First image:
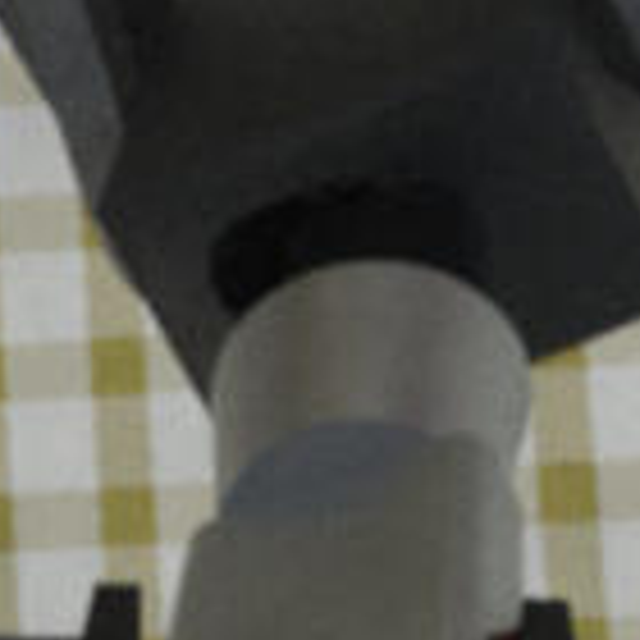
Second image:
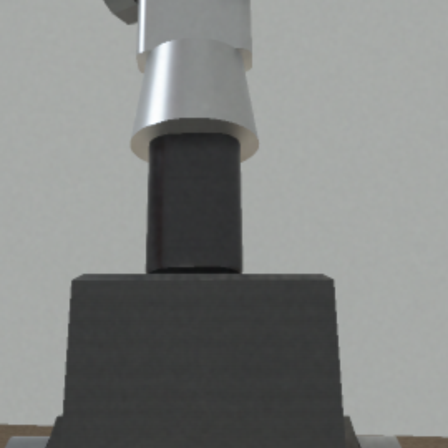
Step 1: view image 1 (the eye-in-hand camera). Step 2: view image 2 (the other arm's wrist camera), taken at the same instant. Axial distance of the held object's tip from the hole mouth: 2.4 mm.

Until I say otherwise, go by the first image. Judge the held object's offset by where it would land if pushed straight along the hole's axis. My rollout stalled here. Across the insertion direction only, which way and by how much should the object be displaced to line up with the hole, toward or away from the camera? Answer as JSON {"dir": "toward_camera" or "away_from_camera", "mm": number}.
{"dir": "away_from_camera", "mm": 2.6}
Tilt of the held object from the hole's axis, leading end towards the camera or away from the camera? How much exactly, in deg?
0 degrees
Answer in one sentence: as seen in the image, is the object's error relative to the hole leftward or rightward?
Its error is rightward.
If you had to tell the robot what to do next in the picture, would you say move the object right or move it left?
I'd say move it left.
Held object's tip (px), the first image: [389, 248]
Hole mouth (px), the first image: [309, 255]
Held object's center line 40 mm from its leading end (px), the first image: [347, 593]
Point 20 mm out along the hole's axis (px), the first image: [282, 404]
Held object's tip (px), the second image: [194, 276]
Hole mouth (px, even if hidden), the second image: [236, 291]
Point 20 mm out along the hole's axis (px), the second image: [233, 158]
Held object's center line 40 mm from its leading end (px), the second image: [194, 32]
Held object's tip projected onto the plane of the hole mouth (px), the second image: [194, 293]
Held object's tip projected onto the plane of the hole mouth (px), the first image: [390, 232]
